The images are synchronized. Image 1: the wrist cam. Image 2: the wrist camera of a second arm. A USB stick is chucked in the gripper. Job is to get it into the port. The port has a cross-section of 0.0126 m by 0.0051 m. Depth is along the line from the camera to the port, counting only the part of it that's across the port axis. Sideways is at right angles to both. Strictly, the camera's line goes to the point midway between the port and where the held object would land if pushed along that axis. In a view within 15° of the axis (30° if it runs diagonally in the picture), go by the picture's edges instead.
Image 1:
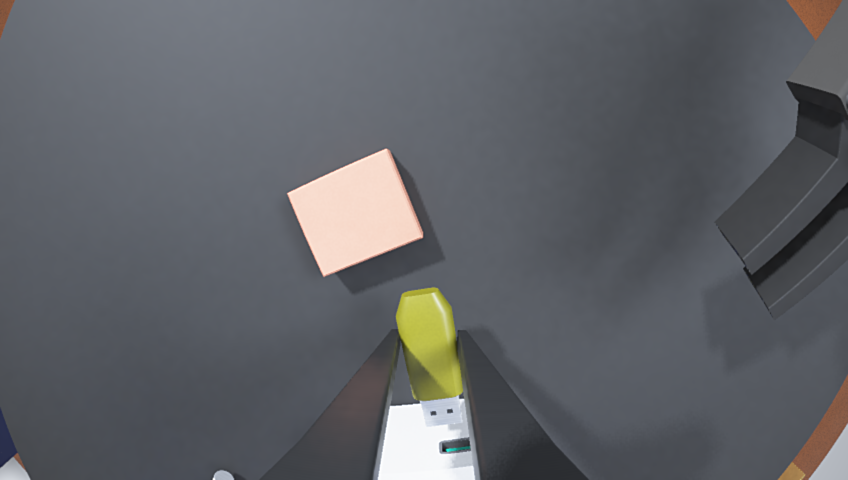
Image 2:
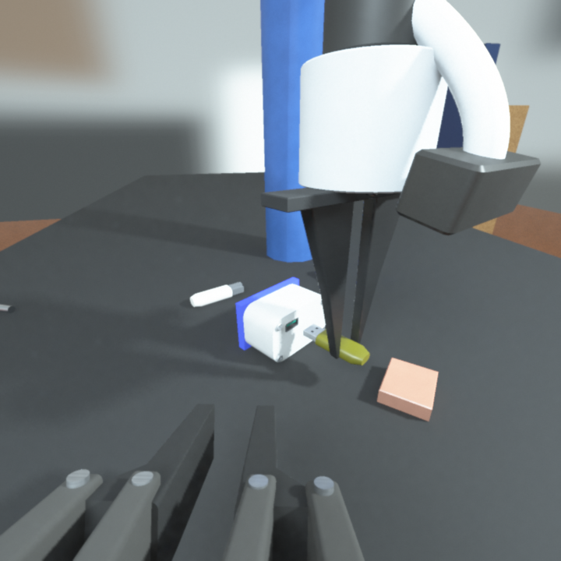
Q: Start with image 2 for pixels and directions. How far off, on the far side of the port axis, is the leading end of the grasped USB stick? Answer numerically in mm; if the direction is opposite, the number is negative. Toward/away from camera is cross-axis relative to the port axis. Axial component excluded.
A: +3.6
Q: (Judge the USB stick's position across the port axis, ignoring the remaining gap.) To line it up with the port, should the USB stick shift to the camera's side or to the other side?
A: the camera's side
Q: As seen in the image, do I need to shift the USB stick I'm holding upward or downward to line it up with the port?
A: downward
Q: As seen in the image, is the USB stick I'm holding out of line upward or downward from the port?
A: upward
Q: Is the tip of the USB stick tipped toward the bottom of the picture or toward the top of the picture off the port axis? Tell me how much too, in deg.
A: up, 0.7°
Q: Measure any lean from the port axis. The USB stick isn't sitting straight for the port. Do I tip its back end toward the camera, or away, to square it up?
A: Toward
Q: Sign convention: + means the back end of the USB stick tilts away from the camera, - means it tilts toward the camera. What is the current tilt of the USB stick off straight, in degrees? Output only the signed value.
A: +2.9
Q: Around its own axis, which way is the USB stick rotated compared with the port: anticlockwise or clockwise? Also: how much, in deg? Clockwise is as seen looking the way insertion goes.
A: clockwise, 0.7°
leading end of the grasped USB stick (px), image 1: [444, 421]
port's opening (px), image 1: [460, 445]
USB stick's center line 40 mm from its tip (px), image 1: [423, 312]
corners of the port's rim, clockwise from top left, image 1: [441, 442], [477, 438], [479, 447], [442, 452]
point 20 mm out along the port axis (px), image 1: [454, 402]
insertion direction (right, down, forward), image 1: [0.13, 0.97, 0.21]
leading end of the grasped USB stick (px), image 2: [308, 329]
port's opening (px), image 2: [292, 324]
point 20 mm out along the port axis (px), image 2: [313, 335]
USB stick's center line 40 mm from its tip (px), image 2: [357, 354]
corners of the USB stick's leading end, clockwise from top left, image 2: [303, 330], [313, 323], [312, 328], [302, 335]
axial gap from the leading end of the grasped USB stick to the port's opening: 11.7 mm
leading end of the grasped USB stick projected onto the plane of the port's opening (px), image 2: [295, 323]
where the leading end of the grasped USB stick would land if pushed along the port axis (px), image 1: [447, 445]
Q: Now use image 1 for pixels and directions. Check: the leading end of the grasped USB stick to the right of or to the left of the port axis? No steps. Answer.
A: left
